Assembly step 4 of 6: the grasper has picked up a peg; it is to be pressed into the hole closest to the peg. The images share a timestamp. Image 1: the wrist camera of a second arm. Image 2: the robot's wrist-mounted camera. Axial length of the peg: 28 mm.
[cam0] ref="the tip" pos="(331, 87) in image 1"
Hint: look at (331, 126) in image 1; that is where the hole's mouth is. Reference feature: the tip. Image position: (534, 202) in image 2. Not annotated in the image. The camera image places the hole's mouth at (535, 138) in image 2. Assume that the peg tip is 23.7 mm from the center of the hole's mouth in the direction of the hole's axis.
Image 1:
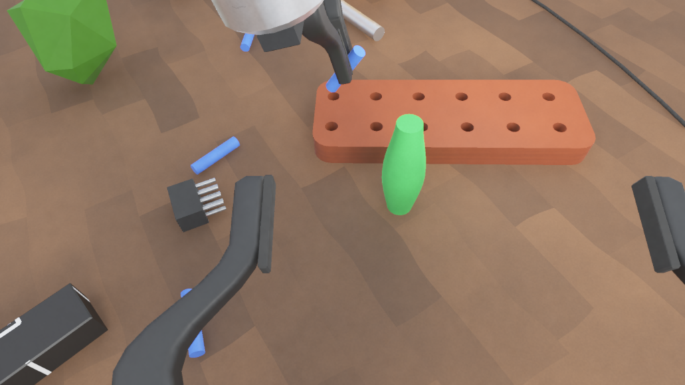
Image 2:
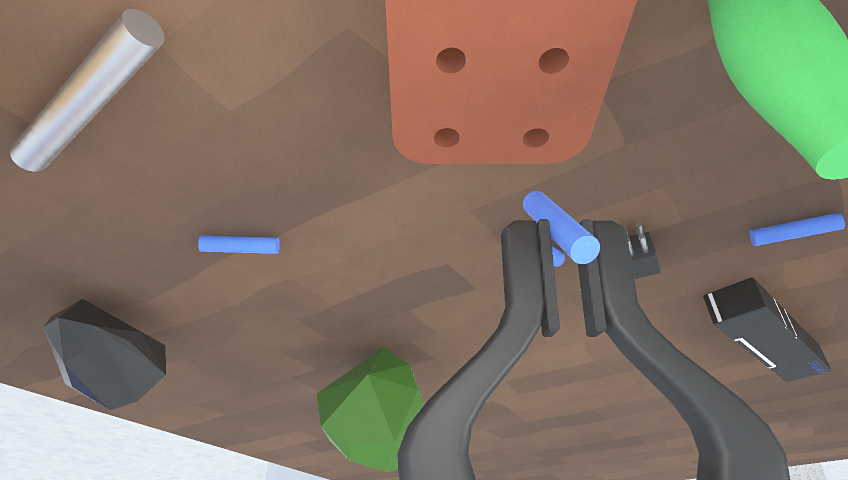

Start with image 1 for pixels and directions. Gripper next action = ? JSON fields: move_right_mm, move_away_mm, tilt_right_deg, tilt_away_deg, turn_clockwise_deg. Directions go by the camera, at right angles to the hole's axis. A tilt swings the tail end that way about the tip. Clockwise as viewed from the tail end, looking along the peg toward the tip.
{"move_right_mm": -1.2, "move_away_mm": -3.4, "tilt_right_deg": -29, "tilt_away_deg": 13, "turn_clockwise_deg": 0}
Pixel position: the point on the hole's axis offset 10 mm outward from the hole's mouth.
(330, 112)
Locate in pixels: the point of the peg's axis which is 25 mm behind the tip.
(355, 55)
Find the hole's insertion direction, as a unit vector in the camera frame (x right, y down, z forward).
[0.03, 0.60, 0.80]
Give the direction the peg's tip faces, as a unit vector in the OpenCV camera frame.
[-0.47, 0.39, 0.79]
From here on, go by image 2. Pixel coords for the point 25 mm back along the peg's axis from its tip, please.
(578, 243)
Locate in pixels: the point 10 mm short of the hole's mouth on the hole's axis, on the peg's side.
(540, 164)
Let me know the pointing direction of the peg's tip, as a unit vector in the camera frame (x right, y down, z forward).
[-0.16, -0.39, 0.91]
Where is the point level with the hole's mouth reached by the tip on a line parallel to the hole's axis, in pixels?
(523, 135)
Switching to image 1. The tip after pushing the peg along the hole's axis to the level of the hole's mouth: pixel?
(333, 121)
